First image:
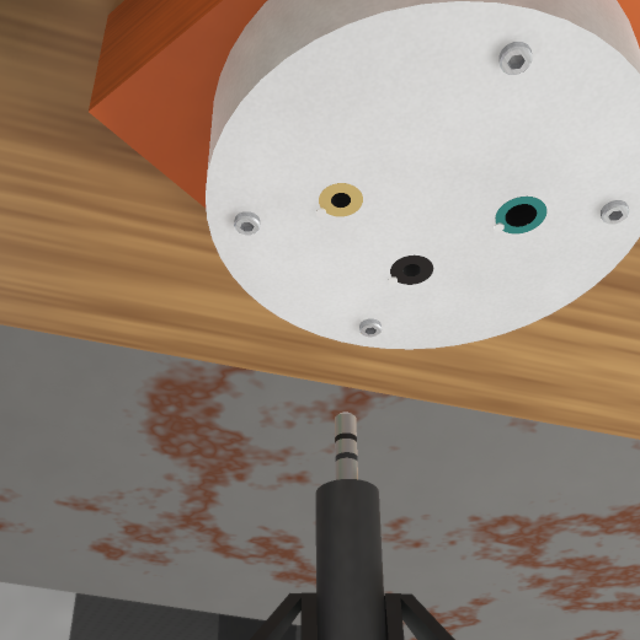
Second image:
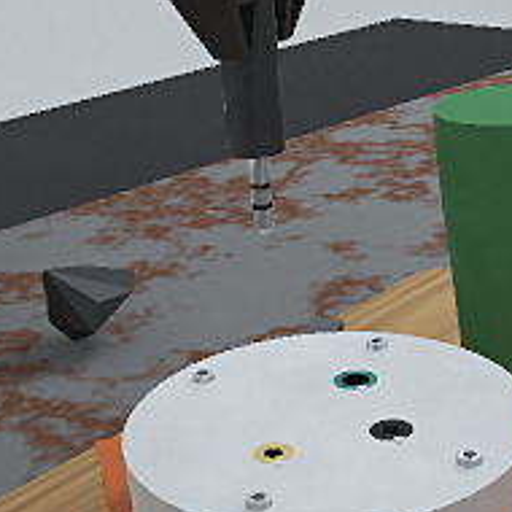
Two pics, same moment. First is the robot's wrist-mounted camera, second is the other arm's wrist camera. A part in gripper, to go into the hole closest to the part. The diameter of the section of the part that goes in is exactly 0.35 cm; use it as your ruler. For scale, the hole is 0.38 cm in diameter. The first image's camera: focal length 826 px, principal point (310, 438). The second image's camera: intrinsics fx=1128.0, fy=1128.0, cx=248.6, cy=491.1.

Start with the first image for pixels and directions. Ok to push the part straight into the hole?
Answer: No. Move the part 2.8 mm toward the camera. Then slide it straight in.
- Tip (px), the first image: (345, 416)
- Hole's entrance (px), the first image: (340, 200)
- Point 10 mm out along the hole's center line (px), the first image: (342, 239)
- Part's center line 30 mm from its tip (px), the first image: (350, 593)
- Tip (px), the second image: (264, 230)
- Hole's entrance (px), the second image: (273, 453)
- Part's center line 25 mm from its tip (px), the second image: (251, 83)
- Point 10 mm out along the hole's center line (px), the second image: (269, 408)
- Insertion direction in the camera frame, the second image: [0.10, 0.85, 0.52]
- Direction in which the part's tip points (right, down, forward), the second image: [0.10, 0.85, 0.52]
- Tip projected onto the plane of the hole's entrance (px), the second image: (285, 455)
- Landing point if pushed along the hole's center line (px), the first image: (339, 211)
